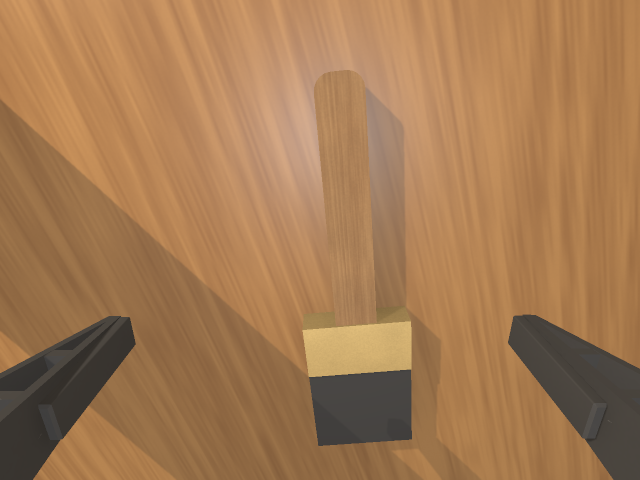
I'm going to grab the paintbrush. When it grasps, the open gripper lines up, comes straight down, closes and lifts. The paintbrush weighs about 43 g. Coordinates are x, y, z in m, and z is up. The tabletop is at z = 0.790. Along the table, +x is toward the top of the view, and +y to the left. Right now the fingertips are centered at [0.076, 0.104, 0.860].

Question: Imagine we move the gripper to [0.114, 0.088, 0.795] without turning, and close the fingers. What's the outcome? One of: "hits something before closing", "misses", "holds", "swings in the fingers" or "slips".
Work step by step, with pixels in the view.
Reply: Open fingertips: [239, 148] and [485, 147]
Their height above the table: 0.005 m
Way in: clear.
The fingers overlap it by 0.007 m from their tips.
Width at the pads: 0.017 m
Once gripped, the pads press on it head-on.
Weight: about 43 g
Center of mass: [355, 321], 0.078 m horizontally from the middle of where it's gripped
The pads can hold that.
Answer: holds

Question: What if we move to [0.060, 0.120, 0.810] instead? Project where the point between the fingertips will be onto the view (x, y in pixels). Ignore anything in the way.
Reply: [279, 291]

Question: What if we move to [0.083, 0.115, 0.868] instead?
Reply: [270, 323]

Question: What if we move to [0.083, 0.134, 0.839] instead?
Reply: [221, 268]

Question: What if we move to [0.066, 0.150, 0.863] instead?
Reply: [139, 368]
